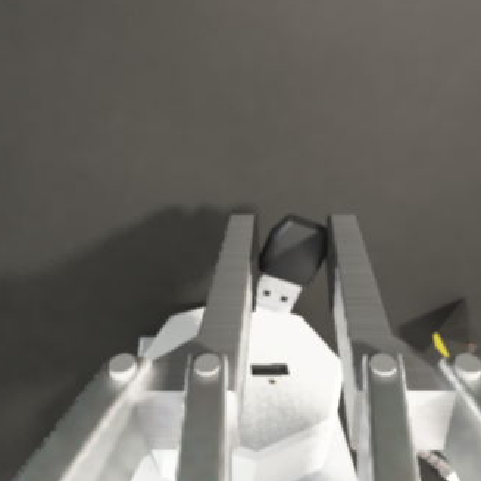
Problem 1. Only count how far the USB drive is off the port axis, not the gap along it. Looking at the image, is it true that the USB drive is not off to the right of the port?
Yes

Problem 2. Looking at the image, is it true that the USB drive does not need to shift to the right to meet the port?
No

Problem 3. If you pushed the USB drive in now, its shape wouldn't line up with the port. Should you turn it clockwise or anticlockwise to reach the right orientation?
Turn it anticlockwise.

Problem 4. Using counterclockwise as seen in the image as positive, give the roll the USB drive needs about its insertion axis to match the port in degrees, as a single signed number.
9.8

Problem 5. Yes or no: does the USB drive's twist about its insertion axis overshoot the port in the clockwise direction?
Yes

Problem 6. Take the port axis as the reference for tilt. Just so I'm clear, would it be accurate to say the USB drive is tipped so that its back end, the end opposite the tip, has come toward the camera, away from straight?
No

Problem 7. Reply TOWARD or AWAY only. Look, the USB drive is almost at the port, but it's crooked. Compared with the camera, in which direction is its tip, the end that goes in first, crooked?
TOWARD

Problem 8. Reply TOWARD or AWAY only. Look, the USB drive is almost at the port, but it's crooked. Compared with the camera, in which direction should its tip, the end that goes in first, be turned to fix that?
AWAY

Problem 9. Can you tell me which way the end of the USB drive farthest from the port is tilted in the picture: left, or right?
Right

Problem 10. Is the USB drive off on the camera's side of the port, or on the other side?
the camera's side

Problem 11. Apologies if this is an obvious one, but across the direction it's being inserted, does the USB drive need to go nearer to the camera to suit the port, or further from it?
further
